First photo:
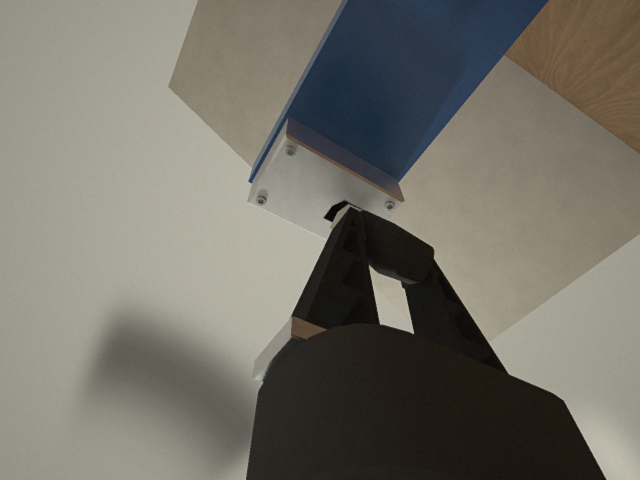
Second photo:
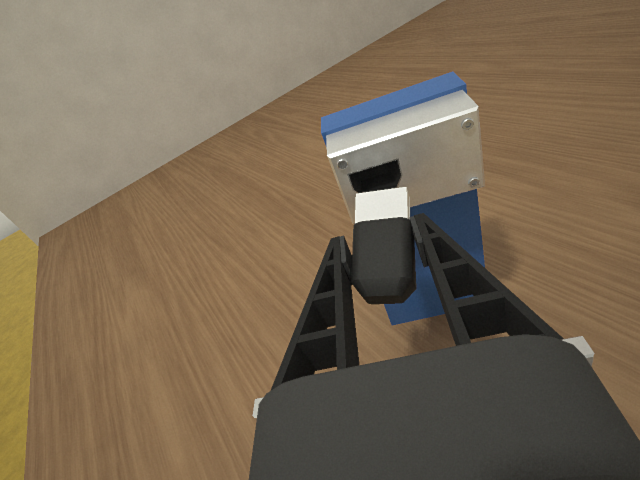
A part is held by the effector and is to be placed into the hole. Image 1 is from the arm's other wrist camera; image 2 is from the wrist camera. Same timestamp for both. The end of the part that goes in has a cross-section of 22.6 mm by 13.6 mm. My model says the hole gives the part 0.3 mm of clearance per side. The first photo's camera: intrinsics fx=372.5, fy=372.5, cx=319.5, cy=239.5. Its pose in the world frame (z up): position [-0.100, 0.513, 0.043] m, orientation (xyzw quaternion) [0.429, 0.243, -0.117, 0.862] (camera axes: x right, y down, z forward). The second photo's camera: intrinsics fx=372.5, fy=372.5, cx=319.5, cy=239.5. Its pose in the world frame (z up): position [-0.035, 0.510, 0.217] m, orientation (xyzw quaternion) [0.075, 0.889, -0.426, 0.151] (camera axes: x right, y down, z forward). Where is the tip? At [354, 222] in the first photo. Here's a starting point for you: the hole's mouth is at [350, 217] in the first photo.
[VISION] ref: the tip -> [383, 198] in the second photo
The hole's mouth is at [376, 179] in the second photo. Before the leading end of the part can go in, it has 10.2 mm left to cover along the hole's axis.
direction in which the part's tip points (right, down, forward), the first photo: [-0.38, -0.38, 0.84]
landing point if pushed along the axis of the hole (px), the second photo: [380, 186]
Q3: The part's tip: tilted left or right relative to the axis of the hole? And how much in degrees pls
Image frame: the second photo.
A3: 12 deg right
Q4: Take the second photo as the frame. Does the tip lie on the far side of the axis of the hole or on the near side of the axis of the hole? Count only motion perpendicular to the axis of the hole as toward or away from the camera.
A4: far side
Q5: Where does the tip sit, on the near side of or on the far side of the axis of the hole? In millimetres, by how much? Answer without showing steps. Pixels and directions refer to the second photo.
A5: 4 mm to the far side
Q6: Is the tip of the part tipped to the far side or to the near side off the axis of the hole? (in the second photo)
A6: near side
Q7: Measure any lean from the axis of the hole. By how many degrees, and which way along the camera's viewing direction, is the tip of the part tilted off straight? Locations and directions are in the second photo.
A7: 23° toward the camera
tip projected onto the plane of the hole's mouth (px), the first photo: [353, 210]
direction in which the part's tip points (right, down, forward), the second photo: [0.07, -0.90, 0.44]
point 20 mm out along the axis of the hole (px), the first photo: [353, 241]
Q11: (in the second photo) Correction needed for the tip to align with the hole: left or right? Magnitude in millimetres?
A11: 1 mm left
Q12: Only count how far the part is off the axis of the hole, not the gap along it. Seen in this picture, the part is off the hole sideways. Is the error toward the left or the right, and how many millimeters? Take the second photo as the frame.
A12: Toward the right, 1 mm
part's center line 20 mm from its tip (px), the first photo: [376, 237]
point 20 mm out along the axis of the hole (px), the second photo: [382, 203]
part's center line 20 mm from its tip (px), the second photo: [383, 237]
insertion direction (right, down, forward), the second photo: [0.00, -0.63, 0.78]
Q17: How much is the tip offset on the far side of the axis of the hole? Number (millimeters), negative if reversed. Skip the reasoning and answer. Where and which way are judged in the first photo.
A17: -4
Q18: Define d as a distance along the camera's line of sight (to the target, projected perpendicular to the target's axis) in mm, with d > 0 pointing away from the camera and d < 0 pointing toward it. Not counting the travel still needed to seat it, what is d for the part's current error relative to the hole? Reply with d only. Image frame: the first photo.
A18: -4
